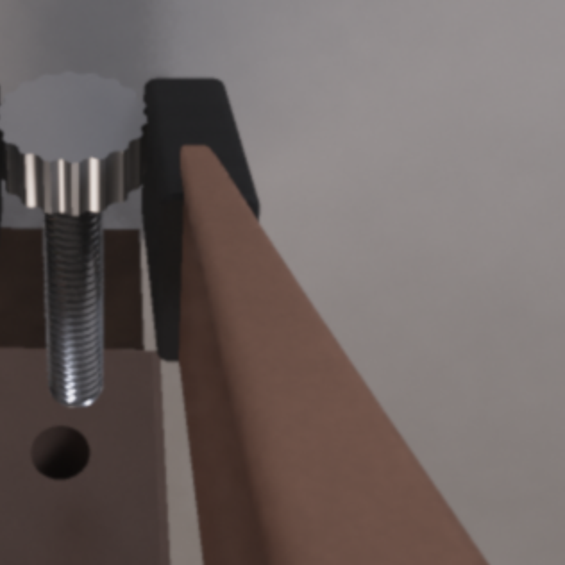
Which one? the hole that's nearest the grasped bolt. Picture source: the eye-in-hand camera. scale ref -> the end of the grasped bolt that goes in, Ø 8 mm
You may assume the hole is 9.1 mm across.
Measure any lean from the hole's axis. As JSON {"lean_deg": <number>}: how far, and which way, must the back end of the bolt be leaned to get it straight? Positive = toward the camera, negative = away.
{"lean_deg": 5}
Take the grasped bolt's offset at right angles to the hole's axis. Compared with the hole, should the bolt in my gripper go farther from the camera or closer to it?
It should go farther from the camera.
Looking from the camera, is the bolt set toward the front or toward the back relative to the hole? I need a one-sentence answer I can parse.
It is set toward the front.
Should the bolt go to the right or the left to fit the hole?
It should go to the left.
